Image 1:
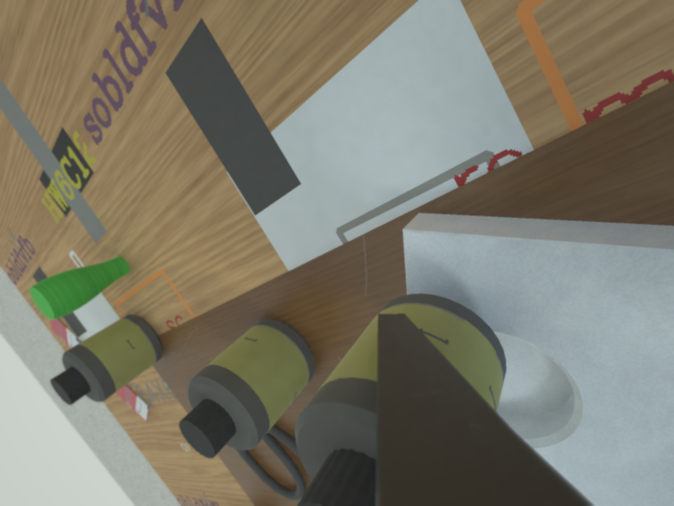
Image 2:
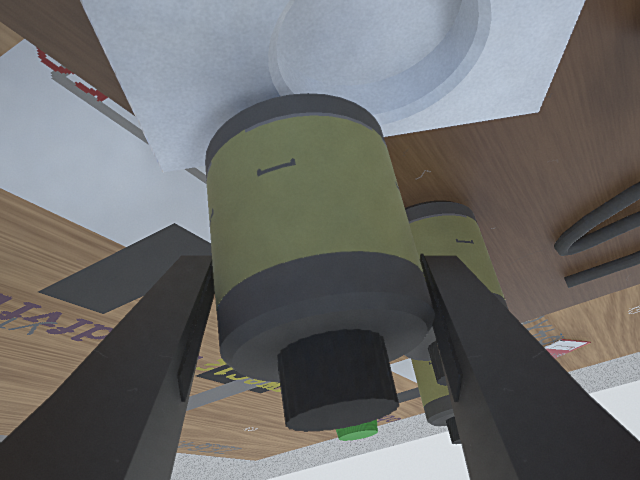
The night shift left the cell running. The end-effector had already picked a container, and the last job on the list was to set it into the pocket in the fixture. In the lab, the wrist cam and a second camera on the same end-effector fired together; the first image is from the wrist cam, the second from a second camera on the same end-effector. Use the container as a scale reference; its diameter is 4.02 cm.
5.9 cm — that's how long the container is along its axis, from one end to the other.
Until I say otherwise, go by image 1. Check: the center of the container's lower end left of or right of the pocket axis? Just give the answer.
Left
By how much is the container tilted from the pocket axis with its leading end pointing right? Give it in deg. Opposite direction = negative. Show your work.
Leading end at (436, 347)
30 mm back along its center line: (399, 423)
If it were straight, that would be at (399, 423)
The difference has a component of 0.0 px left
At about 4.3 px/mm, that's 0.0 / 4.3 = 0.0 mm
Its tail end leans asin(0.0 / 30) = 0° that way
Answer: 0
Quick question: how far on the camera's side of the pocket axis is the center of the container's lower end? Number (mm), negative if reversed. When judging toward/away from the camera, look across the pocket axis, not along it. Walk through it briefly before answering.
Image 1: leading end at (436, 347), pocket at (496, 392)
Image 2: leading end at (294, 152), pocket at (379, 51)
Let g be the gap along the axis, d the offset away from image 1's camera, and s the offset to the right in image 1
s ≈ -20.8 mm
In image 1 it looks -6.2 mm out along the axis: 0.7 g + 0.71 d + 0.07 s = -6.2
In image 2 it looks -24.7 mm across the axis (right is positive): 0.87 d + 0.49 s = -24.7
Solving: g = 10.1 mm, d = -16.7 mm
Answer: +16.7
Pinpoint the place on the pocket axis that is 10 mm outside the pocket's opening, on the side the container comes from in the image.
(490, 414)
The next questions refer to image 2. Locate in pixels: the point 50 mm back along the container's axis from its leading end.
(333, 365)
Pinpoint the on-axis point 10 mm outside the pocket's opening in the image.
(390, 85)
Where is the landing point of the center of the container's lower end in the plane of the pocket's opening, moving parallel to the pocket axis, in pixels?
(288, 118)
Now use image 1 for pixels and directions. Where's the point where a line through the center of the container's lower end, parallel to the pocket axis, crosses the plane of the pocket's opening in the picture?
(445, 328)
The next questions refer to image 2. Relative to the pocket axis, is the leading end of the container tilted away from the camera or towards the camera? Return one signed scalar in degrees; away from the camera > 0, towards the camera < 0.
0
